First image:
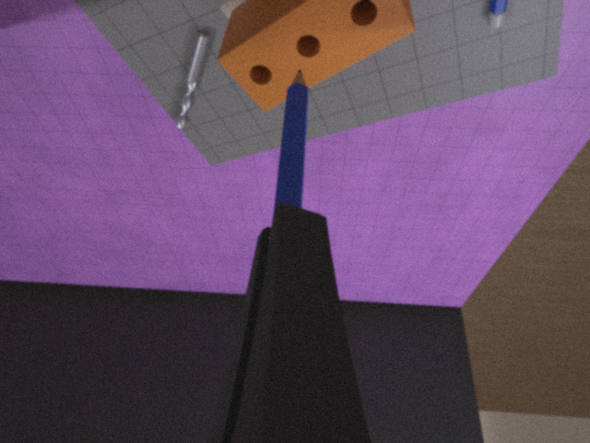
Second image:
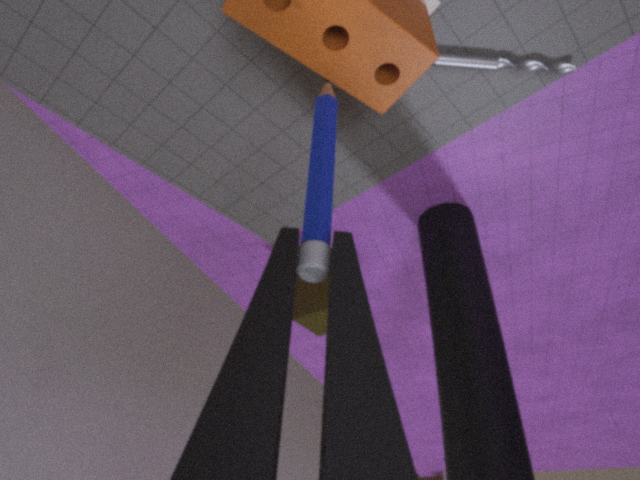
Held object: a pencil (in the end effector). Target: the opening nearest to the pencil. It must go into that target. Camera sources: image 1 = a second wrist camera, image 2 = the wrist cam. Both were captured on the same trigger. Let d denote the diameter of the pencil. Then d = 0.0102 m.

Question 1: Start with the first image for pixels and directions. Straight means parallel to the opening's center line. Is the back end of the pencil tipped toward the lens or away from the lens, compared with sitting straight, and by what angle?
Toward the lens, 2°
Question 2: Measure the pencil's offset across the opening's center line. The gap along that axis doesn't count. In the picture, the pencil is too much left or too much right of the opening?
Too much left
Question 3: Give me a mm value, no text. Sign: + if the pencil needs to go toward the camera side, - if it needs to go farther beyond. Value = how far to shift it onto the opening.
-4.2
